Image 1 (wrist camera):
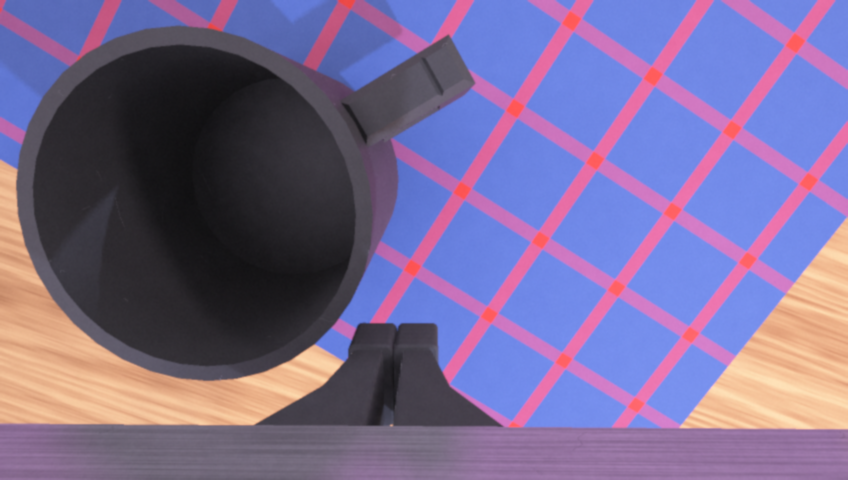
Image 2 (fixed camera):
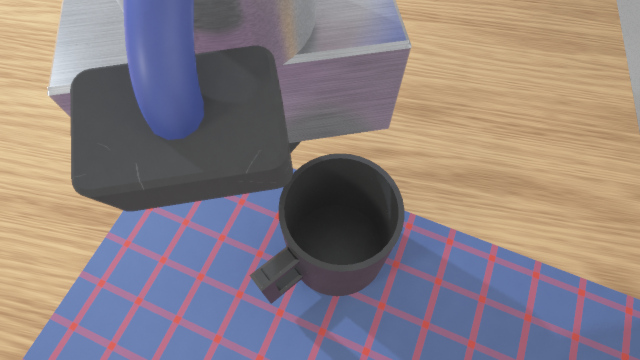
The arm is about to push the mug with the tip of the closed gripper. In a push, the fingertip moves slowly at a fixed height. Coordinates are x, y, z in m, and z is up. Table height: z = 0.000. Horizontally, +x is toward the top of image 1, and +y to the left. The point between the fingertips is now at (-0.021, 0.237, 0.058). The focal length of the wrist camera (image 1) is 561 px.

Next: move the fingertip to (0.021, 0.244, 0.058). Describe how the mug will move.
It slides, and turns counterclockwise by about 25° (seen from above).

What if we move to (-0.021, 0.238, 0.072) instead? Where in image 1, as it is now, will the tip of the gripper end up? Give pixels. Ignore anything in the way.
(387, 382)

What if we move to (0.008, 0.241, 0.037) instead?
(386, 235)
